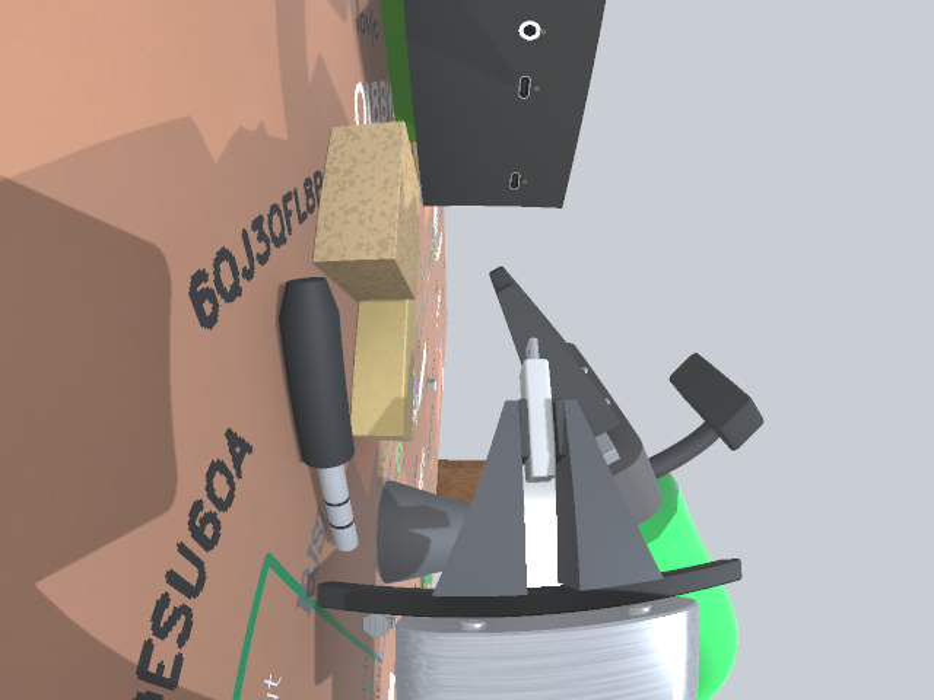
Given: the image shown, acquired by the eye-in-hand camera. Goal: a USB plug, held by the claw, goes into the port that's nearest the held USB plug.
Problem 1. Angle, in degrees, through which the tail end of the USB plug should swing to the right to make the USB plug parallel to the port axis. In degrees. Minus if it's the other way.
0
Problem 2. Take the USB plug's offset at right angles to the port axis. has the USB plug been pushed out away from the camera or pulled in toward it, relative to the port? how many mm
pulled in toward the camera, 11.7 mm
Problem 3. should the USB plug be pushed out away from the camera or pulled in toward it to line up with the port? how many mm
pushed out away from the camera, 11.7 mm
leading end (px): [531, 344]
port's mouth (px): [514, 181]
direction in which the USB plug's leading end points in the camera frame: [0.00, -0.89, 0.46]
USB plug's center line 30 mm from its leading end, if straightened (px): [538, 449]
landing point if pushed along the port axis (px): [511, 159]
